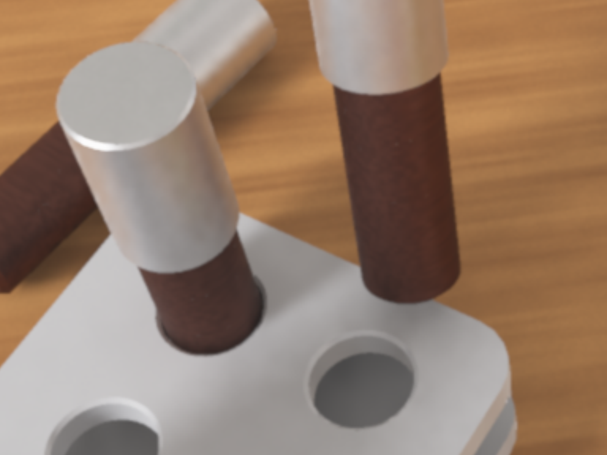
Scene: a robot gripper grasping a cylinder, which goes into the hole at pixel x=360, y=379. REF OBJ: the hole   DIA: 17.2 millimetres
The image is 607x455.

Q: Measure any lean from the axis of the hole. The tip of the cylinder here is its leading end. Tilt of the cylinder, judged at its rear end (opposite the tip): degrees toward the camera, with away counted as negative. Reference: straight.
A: -17°
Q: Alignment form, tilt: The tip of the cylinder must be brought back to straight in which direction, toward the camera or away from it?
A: The tip must be brought back 17° away from the camera.
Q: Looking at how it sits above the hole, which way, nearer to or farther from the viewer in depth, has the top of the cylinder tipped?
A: Away from the viewer
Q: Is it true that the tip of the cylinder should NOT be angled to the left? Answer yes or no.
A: yes
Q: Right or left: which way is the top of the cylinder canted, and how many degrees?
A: Right, 4 degrees
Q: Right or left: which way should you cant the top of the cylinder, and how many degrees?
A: Left, 4 degrees
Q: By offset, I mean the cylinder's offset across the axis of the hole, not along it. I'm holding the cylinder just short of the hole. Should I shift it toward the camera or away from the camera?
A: I should shift it toward the camera.
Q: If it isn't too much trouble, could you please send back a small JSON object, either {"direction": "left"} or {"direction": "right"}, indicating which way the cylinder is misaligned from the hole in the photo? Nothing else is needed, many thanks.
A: {"direction": "right"}
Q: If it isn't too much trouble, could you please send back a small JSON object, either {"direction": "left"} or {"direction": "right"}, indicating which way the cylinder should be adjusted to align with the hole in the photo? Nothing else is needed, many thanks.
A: {"direction": "left"}
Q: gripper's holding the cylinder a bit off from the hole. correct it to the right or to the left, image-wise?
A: to the left
